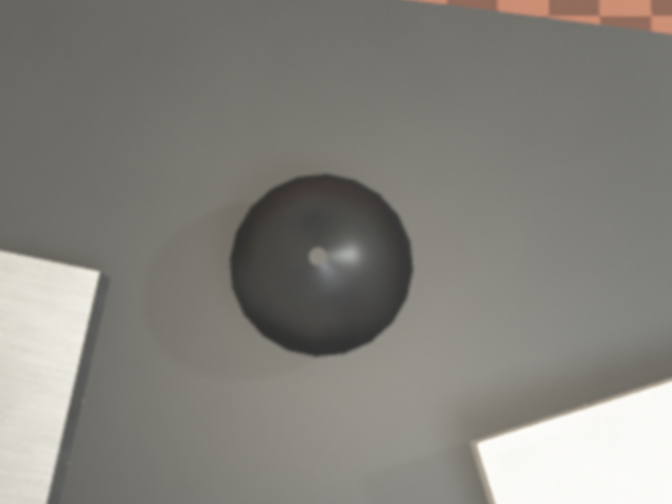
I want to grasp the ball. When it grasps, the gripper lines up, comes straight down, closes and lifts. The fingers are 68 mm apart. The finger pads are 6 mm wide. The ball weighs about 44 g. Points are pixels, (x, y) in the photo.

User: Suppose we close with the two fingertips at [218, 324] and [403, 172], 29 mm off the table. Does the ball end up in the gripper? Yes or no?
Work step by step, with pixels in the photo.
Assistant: Way in: clear.
The fingers overlap it by 23 mm from their tips.
Width at the pads: 50 mm
Once gripped, the pads press on it about 10° from head-on.
Weight: about 44 g
Center of mass: [321, 265], 5 mm horizontally from the middle of where it's gripped
The pads can hold that.
Answer: Yes
